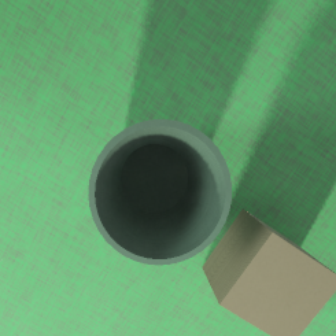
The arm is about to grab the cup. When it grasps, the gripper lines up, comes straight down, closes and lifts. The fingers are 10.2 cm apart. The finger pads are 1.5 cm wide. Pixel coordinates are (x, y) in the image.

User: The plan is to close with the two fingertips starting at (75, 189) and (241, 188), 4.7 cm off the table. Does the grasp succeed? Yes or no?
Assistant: Yes
